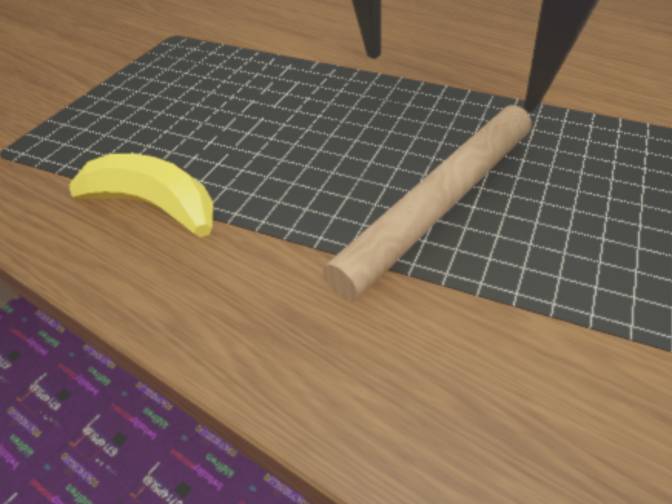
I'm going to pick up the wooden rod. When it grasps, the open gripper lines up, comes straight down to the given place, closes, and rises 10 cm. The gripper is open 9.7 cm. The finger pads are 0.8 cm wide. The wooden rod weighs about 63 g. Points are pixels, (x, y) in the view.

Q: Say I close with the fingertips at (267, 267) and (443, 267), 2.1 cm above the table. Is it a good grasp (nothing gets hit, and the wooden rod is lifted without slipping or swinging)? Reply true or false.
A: false
